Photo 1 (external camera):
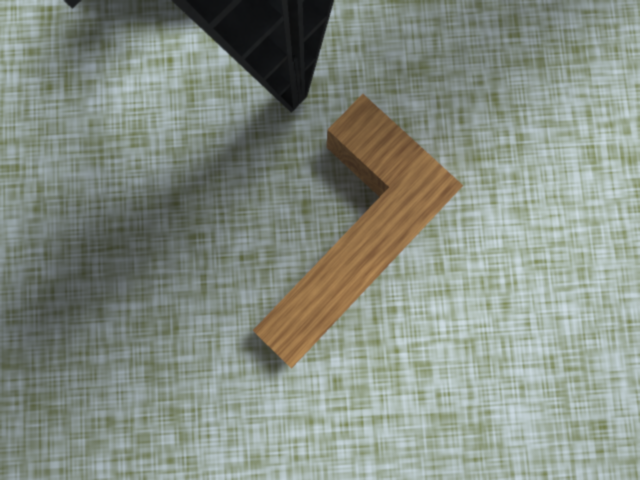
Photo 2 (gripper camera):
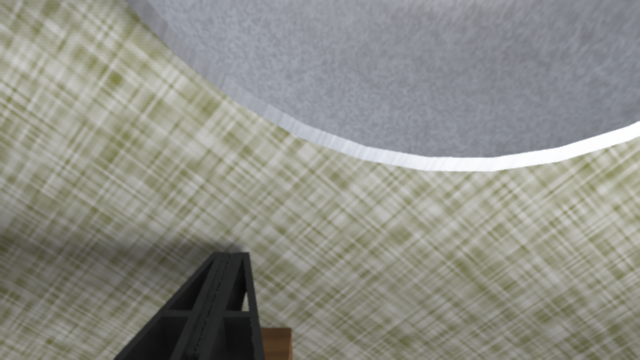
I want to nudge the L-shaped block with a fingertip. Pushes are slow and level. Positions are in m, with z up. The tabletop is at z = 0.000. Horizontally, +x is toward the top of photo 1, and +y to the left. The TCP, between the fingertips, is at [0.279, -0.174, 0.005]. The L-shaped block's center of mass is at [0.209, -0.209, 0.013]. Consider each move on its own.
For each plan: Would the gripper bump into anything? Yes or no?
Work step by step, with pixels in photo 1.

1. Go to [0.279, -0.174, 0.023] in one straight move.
Path of the gripper's tip: [289, 95] to [286, 77]
Height above the table: 0.005 m to 0.023 m
Nothing is in the way.
Answer: No

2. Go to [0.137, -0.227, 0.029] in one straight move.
Path of the gripper's tip: [289, 95] to [409, 395]
Height above the table: 0.005 m to 0.029 m
After 0.027 m, a finger hits the L-shaped block at [327, 129].
Answer: Yes

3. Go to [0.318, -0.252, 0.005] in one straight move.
Path of the gripper's tip: [289, 95] to [438, 25]
Height above the table: 0.005 m to 0.005 m
Nothing is in the way.
Answer: No

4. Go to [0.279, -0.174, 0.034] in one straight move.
Path of the gripper's tip: [289, 95] to [284, 64]
Height above the table: 0.005 m to 0.034 m
Nothing is in the way.
Answer: No
